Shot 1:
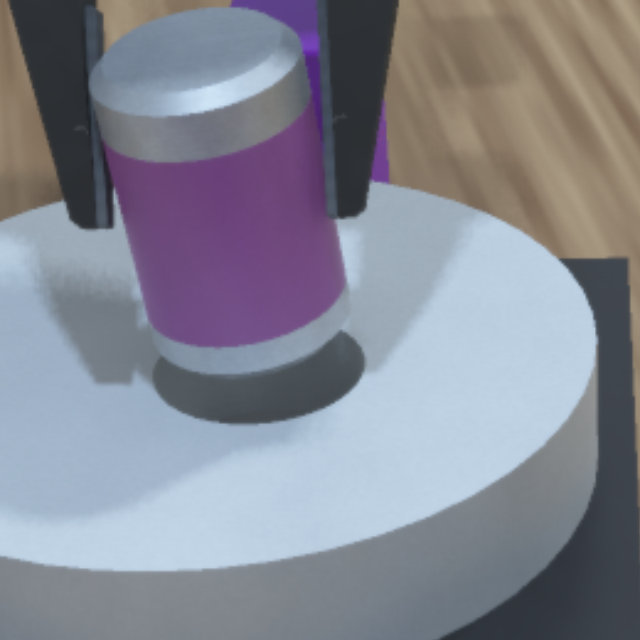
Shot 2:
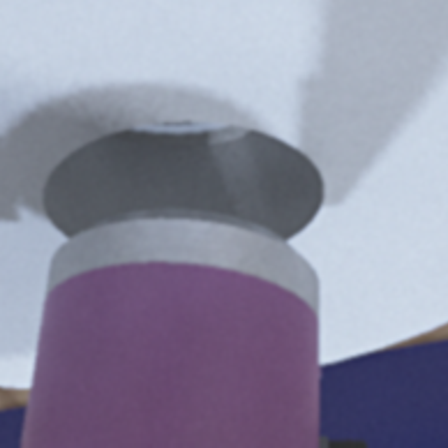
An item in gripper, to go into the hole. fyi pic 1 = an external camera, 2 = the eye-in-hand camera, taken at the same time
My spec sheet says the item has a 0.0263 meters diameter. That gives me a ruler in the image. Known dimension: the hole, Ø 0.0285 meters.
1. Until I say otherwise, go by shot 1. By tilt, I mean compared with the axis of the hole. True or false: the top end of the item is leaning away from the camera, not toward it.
False
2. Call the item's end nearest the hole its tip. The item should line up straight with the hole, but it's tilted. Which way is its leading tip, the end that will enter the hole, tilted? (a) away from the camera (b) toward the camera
a
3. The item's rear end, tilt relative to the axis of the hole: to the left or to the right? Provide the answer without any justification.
Left
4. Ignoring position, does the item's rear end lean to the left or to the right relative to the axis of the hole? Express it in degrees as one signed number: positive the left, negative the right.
6
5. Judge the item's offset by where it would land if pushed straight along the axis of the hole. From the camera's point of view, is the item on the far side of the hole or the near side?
The near side
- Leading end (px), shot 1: [254, 330]
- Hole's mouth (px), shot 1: [258, 368]
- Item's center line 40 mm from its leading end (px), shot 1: [192, 53]
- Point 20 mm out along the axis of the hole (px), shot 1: [245, 233]
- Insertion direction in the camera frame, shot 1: [0.05, 0.81, 0.58]
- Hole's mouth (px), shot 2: [184, 200]
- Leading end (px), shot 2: [186, 261]
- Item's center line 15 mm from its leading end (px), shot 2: [173, 416]
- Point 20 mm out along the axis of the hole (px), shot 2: [188, 395]
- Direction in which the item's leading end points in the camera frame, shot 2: [0.06, -0.77, 0.64]
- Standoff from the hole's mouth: 6.3 mm
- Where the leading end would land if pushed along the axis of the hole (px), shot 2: [185, 205]
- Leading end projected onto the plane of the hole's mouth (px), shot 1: [258, 371]
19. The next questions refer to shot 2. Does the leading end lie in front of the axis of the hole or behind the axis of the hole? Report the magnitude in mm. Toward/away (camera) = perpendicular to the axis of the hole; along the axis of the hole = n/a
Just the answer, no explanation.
Behind, 1.0 mm
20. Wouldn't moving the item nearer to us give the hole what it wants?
Yes
